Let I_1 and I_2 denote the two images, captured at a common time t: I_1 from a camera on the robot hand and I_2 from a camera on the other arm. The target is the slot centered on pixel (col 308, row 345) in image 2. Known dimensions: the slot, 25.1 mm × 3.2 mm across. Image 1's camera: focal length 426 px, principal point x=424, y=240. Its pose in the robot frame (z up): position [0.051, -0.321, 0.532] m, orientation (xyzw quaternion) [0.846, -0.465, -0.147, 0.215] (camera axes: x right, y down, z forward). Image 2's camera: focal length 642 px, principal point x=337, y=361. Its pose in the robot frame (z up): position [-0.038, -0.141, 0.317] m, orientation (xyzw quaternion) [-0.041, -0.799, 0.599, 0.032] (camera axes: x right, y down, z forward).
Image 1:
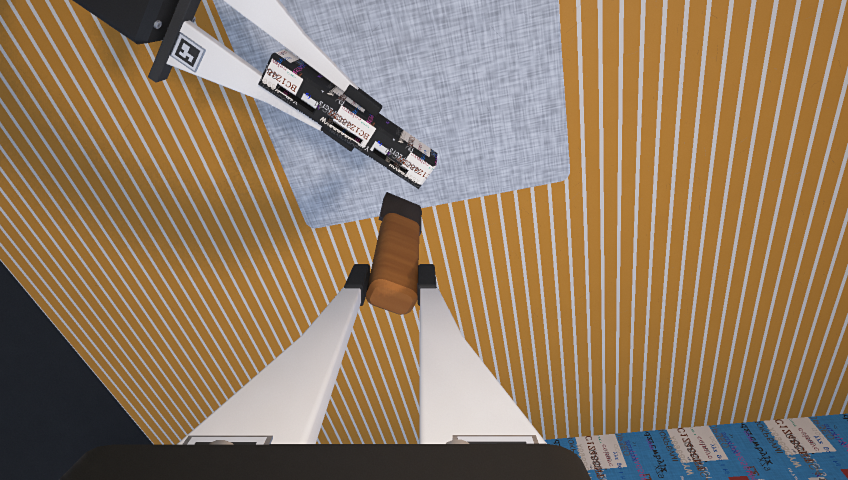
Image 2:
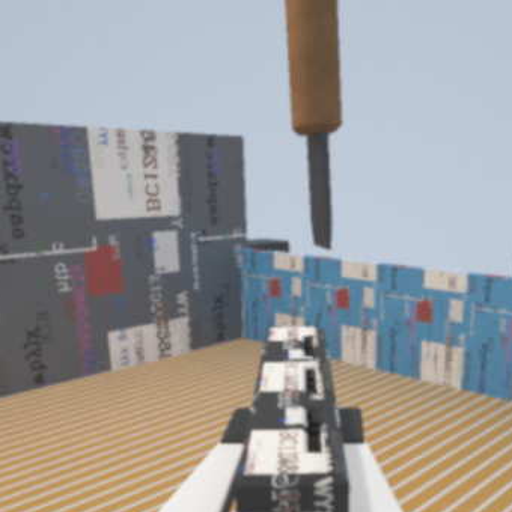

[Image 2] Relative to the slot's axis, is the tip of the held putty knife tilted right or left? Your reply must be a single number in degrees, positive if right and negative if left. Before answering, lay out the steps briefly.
Tip at x=322, y=247
50 mm back along its center line: x=314, y=87
If it were straight, that would be at x=321, y=86
The difference has a component of 6.6 px left
At about 3.17 px/mm, that's 6.6 / 3.17 = 2.1 mm
Its tail end leans asin(2.1 / 50) = 2° that way, so its tip points right
So: 2

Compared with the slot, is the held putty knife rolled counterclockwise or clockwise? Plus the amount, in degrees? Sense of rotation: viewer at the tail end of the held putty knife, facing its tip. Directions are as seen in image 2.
10° counterclockwise

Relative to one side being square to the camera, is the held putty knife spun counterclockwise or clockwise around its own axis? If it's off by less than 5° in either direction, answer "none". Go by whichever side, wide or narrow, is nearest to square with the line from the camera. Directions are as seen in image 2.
Counterclockwise

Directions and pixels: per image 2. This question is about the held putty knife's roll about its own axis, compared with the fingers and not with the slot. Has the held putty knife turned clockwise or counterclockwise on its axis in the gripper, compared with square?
Clockwise

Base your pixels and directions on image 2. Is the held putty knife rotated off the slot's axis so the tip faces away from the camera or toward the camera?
Toward

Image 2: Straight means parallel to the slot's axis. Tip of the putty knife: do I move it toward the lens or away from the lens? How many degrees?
Away from the lens, 2°

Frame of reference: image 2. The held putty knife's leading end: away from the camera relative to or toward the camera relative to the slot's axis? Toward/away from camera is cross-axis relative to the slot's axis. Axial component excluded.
Away

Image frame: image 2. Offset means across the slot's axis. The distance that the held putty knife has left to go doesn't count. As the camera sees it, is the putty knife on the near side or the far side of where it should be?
the far side

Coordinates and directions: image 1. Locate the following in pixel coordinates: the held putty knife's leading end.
x=403, y=199

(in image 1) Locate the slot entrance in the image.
x=390, y=161

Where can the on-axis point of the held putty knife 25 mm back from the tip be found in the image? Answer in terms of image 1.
x=401, y=217

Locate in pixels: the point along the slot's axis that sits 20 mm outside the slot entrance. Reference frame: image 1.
x=386, y=172

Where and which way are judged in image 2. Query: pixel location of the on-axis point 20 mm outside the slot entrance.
x=308, y=284

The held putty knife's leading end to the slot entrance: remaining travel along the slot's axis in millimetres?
29.6 mm

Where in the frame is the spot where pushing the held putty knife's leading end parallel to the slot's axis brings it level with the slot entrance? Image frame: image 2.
x=322, y=332

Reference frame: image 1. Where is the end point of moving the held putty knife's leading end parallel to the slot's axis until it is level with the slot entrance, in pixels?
x=407, y=181
